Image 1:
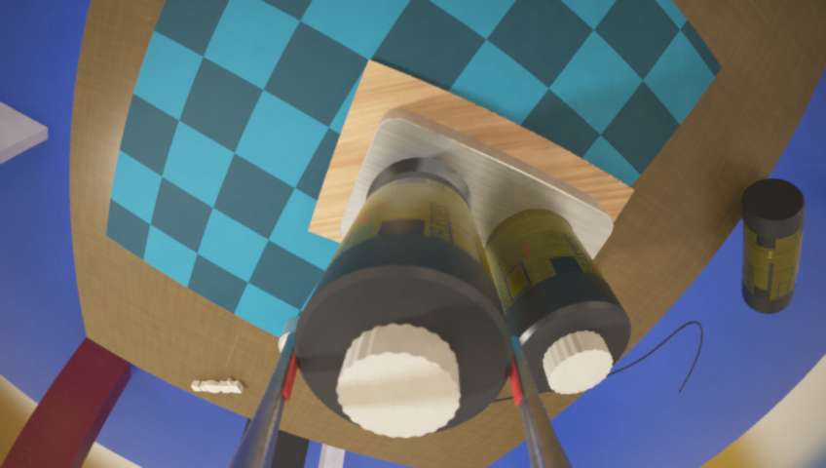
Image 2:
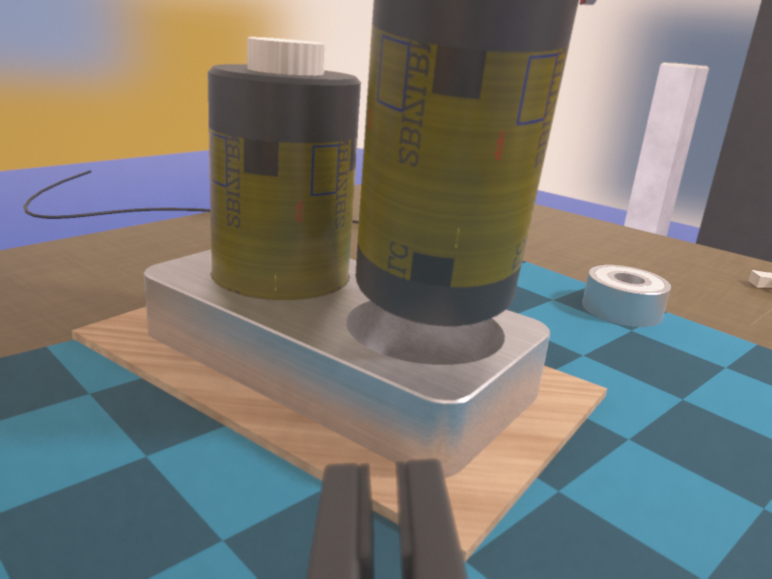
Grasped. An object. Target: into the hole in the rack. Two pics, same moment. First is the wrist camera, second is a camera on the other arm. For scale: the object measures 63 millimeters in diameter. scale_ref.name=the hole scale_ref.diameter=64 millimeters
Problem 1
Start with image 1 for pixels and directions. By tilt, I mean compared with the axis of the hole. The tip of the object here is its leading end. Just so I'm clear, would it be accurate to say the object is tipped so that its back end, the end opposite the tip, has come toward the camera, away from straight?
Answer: Yes

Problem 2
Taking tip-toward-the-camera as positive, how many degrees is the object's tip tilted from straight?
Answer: -9 degrees

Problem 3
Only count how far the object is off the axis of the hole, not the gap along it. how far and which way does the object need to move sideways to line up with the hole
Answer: 1.4 mm right

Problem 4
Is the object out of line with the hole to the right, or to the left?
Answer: left

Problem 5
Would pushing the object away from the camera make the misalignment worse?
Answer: Yes

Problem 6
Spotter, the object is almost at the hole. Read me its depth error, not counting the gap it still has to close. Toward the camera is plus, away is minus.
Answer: -2.2 mm

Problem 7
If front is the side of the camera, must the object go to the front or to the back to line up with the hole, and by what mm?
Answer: To the front, 2.2 mm.

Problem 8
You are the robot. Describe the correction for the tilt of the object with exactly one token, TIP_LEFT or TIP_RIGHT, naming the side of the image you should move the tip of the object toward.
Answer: TIP_LEFT

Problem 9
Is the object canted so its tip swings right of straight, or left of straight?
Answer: Right

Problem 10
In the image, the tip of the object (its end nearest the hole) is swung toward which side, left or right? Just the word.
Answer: right
